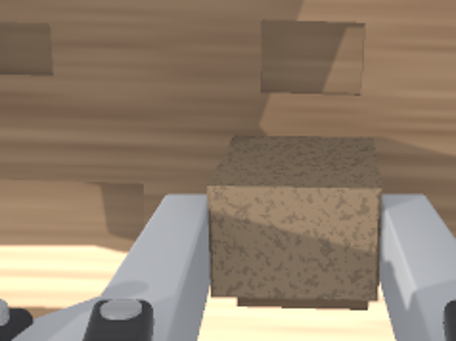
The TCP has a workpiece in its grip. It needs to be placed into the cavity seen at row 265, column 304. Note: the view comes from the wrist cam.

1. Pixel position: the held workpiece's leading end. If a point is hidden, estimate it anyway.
(303, 182)
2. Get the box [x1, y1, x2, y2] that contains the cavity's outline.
[236, 218, 374, 310]
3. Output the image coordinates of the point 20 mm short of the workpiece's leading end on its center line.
(298, 212)
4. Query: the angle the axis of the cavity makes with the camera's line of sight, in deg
22
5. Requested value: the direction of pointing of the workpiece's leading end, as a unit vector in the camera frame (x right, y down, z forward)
[0.06, -0.32, 0.95]
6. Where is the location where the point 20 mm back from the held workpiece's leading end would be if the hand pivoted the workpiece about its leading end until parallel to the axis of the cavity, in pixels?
(304, 211)
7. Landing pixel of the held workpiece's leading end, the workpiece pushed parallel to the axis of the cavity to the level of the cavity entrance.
(302, 180)
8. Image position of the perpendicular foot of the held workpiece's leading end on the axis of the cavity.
(304, 267)
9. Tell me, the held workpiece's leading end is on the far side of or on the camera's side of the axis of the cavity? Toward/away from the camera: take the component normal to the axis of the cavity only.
camera's side
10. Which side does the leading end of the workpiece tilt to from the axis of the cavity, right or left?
right
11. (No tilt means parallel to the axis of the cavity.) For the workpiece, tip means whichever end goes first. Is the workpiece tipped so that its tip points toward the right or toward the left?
Its tip points toward the right.
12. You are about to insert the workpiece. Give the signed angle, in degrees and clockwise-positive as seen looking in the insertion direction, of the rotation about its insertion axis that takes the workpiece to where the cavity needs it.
+2°
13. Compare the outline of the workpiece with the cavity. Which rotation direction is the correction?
Clockwise
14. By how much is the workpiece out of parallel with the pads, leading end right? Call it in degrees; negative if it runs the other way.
3
